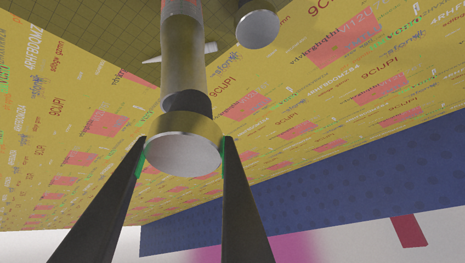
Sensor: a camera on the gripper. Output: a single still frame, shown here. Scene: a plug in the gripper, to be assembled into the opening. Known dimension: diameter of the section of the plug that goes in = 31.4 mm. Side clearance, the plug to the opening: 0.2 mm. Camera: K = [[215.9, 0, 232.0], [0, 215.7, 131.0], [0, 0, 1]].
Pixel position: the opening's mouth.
(184, 106)
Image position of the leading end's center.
(193, 103)
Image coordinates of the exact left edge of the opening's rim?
(162, 106)
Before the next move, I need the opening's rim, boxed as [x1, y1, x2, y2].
[162, 92, 206, 117]
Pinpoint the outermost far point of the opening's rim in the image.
(185, 117)
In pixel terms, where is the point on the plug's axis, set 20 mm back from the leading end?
(189, 124)
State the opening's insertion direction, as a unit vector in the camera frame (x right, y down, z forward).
[-0.13, -0.88, 0.47]
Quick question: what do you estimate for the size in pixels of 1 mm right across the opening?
1.4
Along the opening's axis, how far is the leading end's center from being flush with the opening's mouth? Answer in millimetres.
3.5 mm
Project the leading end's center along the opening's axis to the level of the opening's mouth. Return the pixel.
(193, 99)
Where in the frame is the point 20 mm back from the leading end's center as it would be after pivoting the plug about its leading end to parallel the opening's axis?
(194, 128)
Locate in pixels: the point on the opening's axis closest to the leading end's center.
(185, 110)
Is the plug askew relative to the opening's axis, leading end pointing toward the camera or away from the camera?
away
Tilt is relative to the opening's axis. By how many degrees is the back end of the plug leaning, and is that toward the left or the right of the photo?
9°, toward the left.
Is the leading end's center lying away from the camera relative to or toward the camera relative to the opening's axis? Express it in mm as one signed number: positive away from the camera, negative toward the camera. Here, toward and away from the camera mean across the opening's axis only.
-7.7
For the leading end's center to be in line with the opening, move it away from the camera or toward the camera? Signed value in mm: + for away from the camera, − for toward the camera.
7.7
